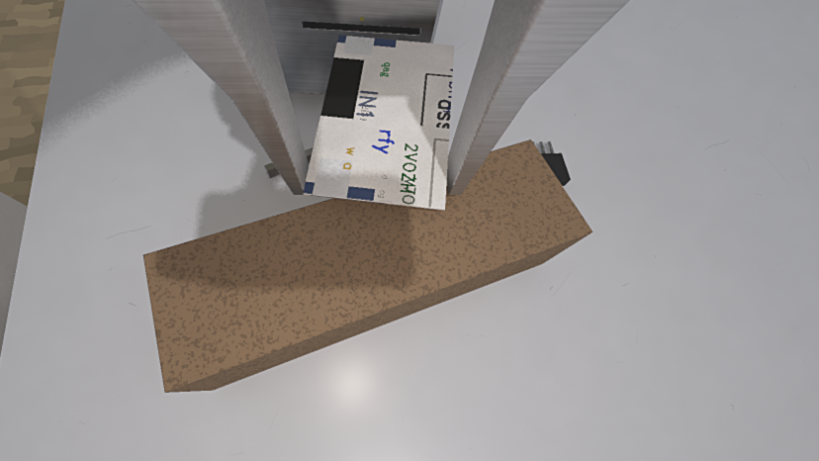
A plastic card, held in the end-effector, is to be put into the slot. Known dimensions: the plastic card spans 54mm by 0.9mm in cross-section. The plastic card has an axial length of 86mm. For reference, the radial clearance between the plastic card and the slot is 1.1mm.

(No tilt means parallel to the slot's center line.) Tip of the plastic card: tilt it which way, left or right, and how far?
7° to the left
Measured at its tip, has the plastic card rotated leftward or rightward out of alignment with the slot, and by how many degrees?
Rightward, 7°
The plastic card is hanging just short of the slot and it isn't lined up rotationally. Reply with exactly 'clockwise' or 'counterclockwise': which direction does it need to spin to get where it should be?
clockwise
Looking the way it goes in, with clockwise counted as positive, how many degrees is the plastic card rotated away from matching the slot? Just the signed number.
-3
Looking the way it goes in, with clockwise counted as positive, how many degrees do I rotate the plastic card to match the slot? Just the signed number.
+3
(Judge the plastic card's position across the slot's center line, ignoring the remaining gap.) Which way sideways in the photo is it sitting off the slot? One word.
right
